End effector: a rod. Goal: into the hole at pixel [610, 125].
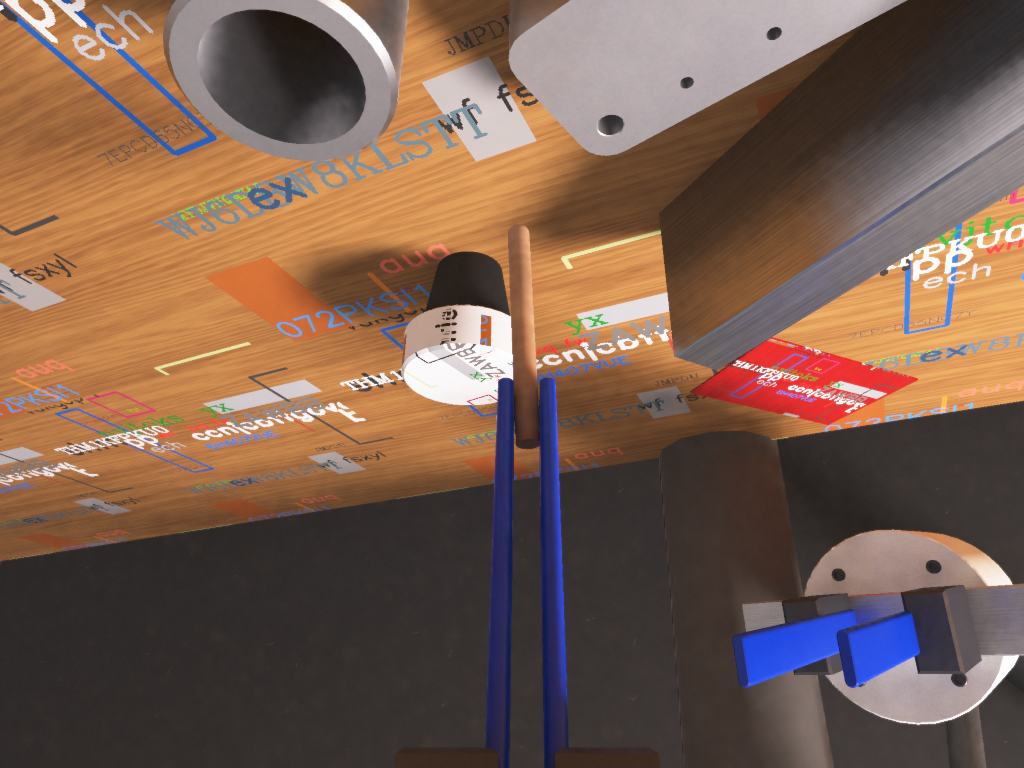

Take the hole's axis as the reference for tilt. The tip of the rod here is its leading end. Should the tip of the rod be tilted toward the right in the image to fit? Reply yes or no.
yes
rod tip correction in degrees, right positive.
2
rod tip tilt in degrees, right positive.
-2
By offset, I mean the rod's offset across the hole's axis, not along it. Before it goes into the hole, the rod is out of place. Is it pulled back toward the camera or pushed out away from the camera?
Pushed out
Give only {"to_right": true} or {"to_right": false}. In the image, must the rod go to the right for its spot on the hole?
{"to_right": true}
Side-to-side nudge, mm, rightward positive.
21.9 mm
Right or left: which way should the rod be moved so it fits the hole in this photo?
right
